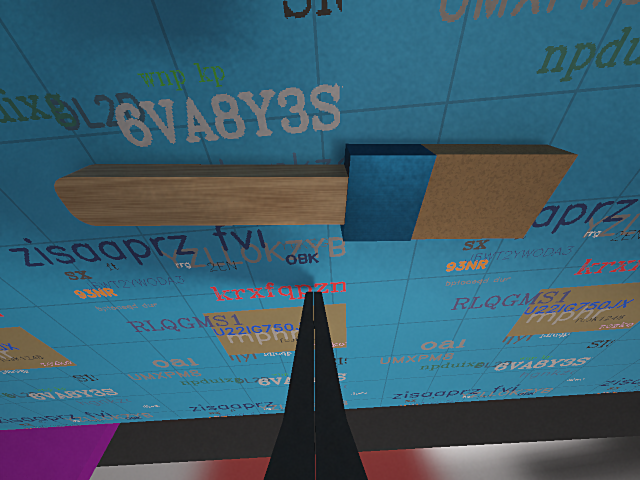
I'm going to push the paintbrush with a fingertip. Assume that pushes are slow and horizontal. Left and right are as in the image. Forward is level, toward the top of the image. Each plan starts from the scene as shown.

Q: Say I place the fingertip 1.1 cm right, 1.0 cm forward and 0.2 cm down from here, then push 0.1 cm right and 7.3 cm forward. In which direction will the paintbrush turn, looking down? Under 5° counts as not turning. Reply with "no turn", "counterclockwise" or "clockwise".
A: counterclockwise

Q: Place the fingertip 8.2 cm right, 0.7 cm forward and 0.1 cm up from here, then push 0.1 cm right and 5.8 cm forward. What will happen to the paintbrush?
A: It slides, and turns counterclockwise by about 15° (seen from above).

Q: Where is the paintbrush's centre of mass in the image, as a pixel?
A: (340, 194)
